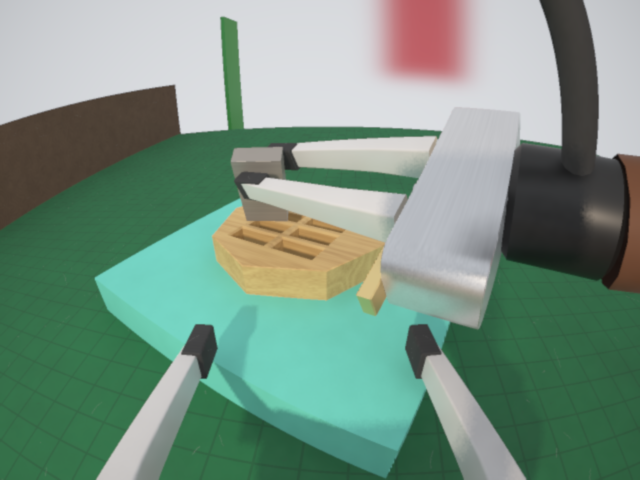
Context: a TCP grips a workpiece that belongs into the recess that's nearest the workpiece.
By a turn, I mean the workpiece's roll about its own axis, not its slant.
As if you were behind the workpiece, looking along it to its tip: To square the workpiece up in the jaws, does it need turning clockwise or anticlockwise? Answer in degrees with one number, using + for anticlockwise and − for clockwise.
-29.9
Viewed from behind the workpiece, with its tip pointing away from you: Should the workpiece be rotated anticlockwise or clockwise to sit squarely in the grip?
clockwise
